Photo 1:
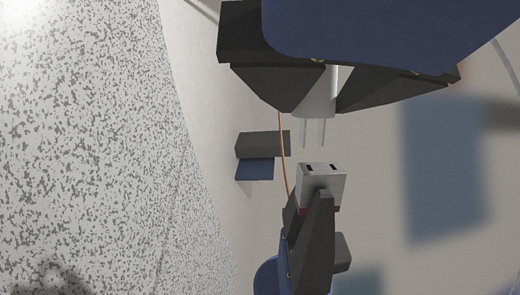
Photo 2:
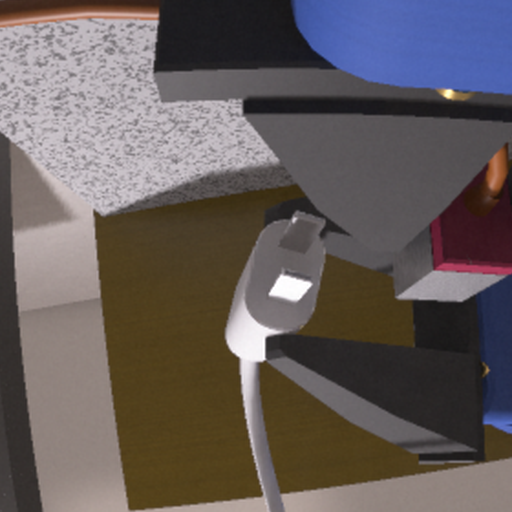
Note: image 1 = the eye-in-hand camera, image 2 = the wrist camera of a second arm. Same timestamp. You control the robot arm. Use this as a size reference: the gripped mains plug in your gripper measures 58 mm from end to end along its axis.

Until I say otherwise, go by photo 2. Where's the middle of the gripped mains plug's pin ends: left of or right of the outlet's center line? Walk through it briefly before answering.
Tip at (304, 245), outlet at (424, 247)
Gap along the axis ≈ 3.0 mm
Pushed straight in, it lands at (307, 240)
Its miss has a component of 117.5 px left
Scale that way ≈ 4.82 px/mm
Offset = 117.5 / 4.82 = 24.4 mm
Answer: Left
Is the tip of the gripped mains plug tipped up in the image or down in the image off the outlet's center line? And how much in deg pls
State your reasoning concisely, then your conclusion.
Tip at (304, 245)
50 mm back along its center line: (262, 308)
If it were straight, that would be at (265, 306)
The difference has a component of 2.4 px down in the image
At about 3.57 px/mm, that's 2.4 / 3.57 = 0.7 mm
Its back end leans asin(0.7 / 50) = 1° that way, so its tip points up in the image
Answer: Up, 1°
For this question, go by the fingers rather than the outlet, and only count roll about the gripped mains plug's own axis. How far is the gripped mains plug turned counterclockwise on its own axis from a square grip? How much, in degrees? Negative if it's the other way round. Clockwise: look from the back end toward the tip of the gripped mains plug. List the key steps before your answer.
Across its tip, its midline runs from (289, 241) to (319, 250)
Square in the fingers, that would run from (288, 245) to (319, 246)
So it's rolled about 13° counterclockwise
Answer: +13
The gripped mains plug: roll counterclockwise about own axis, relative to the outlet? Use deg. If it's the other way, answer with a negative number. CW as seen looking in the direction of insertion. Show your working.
Across its tip, its midline runs from (289, 241) to (319, 250)
Matched to the outlet, that would run from (288, 245) to (319, 246)
So it's rolled about 13° counterclockwise
Answer: +13
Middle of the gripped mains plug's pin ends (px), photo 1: (310, 145)
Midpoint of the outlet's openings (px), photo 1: (321, 167)
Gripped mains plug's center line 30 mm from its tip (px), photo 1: (314, 95)
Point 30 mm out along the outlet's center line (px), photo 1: (326, 107)
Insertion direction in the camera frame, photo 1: [0.00, 0.94, 0.33]
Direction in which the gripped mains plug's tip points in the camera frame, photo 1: [-0.01, 0.95, 0.32]
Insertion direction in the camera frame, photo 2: [0.18, -0.18, -0.97]
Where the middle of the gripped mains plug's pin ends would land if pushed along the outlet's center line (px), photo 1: (310, 150)
